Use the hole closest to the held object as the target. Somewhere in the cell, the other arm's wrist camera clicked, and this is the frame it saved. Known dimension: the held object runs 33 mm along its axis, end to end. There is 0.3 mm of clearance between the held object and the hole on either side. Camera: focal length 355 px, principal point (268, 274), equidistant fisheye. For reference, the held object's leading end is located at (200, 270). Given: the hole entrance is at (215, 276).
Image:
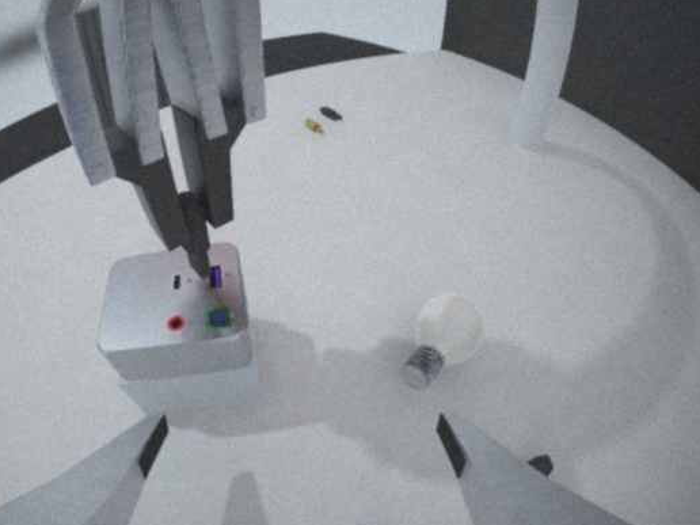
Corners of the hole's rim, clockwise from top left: (208, 266), (220, 264), (222, 287), (209, 289)
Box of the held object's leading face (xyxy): [189, 261, 212, 280]
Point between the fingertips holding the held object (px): (190, 221)
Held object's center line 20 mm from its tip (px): (191, 228)
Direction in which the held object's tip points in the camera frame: [0.06, 0.78, 0.63]
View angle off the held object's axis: 53°
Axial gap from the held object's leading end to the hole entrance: 6 mm
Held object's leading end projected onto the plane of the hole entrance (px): (203, 281)
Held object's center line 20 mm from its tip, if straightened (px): (190, 233)
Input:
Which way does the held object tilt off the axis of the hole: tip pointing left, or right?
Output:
Left
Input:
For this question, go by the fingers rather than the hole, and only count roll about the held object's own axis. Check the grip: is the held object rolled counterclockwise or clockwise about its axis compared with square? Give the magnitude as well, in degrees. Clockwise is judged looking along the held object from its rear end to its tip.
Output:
Counterclockwise, 1°
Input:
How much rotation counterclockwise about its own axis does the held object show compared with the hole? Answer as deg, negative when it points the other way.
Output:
28
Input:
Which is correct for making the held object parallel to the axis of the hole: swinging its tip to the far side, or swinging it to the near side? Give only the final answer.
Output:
Far side
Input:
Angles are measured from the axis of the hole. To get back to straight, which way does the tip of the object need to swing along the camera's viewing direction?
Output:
Away from the camera
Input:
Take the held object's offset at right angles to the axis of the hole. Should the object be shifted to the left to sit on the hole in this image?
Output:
No
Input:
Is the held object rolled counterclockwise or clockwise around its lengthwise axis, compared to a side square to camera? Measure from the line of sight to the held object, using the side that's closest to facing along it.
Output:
Counterclockwise
